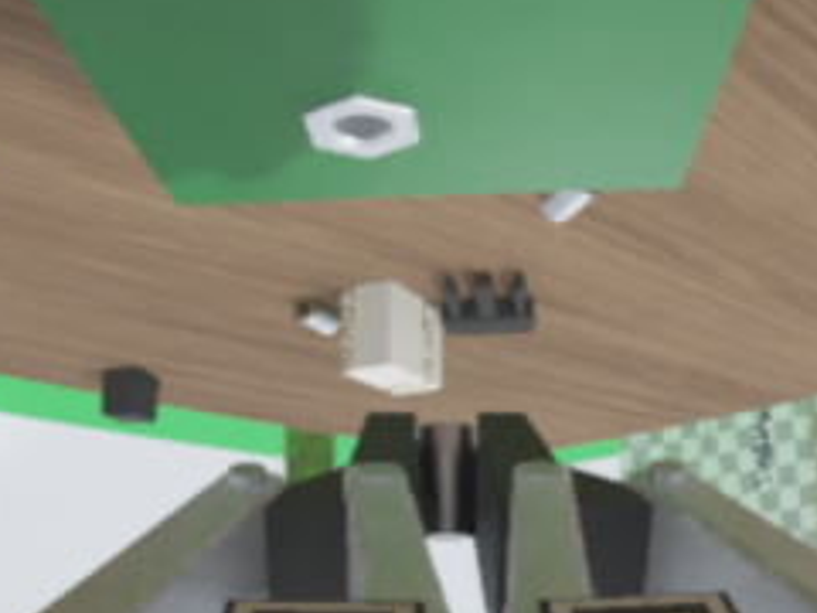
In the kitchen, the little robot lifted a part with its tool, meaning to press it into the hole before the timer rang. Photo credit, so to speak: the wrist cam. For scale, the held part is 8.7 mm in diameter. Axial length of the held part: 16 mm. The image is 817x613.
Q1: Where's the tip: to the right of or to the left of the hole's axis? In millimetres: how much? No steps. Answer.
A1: 13 mm right

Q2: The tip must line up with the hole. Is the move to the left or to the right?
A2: left

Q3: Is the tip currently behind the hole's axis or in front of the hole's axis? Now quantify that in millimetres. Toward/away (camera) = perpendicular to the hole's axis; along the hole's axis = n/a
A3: 4 mm in front

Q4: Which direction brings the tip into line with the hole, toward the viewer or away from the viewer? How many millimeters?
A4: 4 mm away

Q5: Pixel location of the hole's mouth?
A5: [362, 130]

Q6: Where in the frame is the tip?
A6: [445, 428]

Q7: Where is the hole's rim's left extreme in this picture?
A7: [333, 131]

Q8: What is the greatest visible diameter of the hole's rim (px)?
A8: 57

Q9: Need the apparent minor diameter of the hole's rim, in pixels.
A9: 27

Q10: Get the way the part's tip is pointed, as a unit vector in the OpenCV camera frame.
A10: [0.00, -0.95, 0.32]

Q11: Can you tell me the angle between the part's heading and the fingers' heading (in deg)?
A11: 59

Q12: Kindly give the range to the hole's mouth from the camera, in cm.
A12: 16.8 cm

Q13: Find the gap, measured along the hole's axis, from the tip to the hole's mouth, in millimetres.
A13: 51

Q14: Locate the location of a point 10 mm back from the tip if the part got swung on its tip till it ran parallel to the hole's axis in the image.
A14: [446, 495]

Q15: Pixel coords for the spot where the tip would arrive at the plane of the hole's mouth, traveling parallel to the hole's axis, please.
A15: [440, 119]
